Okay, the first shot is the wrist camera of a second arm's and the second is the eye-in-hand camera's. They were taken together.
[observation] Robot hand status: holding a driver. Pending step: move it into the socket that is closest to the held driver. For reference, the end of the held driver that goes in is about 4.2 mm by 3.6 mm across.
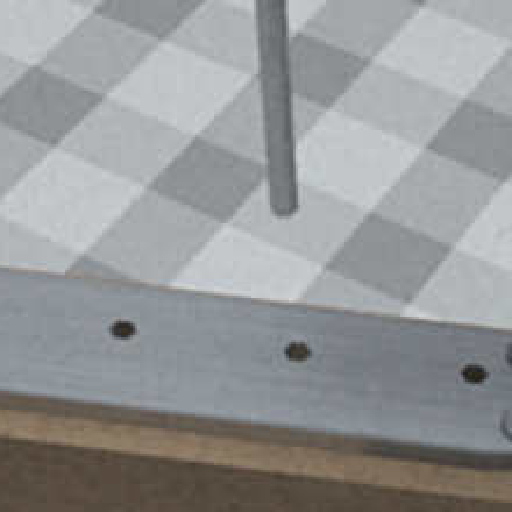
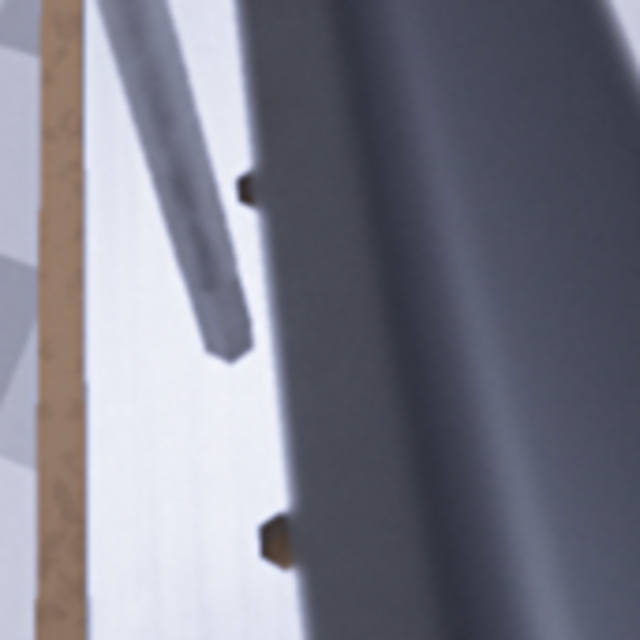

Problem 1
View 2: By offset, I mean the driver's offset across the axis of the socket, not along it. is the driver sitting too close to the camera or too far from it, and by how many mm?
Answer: too far from the camera, 3.2 mm
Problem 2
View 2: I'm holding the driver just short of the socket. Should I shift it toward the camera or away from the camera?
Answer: I should shift it toward the camera.
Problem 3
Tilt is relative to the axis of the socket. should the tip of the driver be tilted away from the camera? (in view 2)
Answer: yes
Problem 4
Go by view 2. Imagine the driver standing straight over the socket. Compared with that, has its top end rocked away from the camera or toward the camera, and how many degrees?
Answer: Away from the camera, 5 degrees.
